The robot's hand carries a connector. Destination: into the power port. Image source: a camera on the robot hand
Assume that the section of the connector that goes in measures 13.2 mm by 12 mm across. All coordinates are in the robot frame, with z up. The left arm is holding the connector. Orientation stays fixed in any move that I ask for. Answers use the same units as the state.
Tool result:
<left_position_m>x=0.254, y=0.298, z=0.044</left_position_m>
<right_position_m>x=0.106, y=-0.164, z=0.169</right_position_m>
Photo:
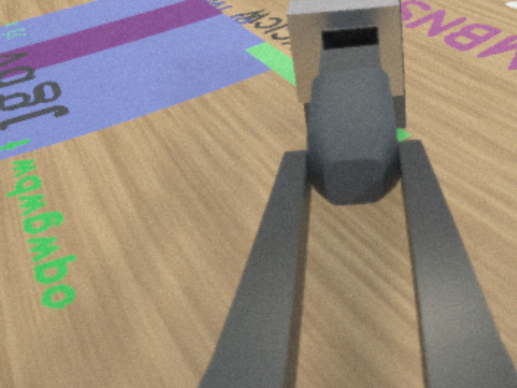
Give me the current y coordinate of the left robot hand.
0.298

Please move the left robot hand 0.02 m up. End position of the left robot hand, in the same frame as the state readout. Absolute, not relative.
x=0.254, y=0.298, z=0.064
